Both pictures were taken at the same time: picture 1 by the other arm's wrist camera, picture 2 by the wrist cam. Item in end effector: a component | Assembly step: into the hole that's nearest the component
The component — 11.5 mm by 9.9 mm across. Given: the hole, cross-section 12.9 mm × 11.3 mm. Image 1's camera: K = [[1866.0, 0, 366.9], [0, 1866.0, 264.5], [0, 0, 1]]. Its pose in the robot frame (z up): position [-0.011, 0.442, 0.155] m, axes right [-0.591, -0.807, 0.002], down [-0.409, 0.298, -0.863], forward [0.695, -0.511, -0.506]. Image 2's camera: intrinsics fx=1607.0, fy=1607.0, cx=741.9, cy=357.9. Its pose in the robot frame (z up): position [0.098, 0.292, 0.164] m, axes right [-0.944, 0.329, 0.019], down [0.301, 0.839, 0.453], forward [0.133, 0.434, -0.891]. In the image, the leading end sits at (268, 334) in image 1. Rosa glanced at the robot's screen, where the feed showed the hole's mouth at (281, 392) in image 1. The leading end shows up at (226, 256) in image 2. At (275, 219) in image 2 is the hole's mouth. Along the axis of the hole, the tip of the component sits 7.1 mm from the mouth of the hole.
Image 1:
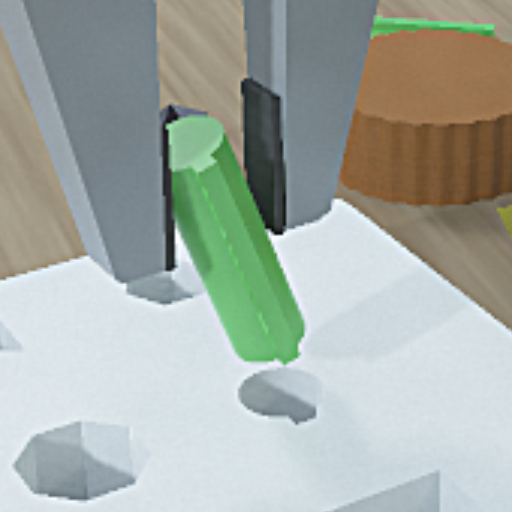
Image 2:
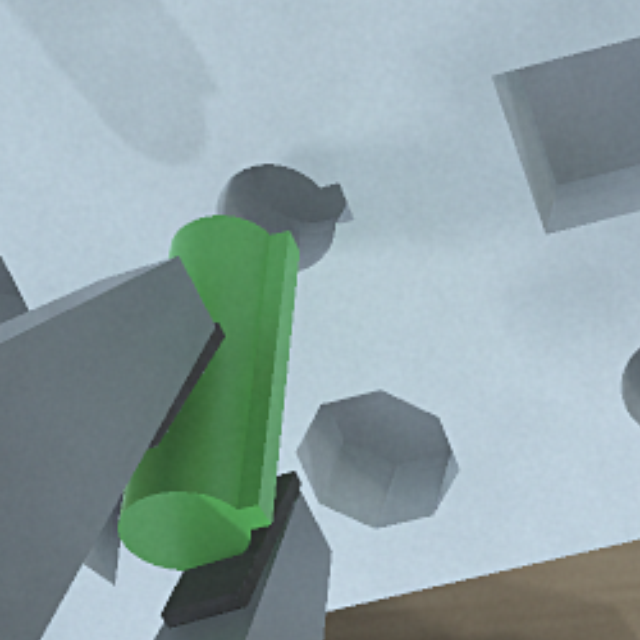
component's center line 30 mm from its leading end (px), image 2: (188, 507)
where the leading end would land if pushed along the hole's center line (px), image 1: (270, 380)
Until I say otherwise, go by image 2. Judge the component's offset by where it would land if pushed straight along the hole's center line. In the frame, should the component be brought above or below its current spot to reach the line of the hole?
Above
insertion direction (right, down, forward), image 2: [-0.02, -0.45, 0.89]
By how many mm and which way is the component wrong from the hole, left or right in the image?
3.0 mm left
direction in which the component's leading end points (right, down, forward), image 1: [0.27, 0.71, 0.64]
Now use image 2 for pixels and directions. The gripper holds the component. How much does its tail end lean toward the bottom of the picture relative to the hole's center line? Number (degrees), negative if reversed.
+19
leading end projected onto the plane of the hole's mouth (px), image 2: (246, 227)
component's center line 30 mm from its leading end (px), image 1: (190, 159)
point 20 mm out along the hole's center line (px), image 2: (219, 308)
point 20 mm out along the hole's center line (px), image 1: (278, 258)
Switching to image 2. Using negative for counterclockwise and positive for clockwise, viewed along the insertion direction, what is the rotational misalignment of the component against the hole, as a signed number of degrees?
+3°
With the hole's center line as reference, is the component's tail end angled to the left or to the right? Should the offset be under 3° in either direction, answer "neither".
right
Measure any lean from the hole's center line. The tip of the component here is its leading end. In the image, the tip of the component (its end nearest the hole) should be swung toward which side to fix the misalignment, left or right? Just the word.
right
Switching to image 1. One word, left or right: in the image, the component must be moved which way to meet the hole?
right
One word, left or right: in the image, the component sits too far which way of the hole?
left
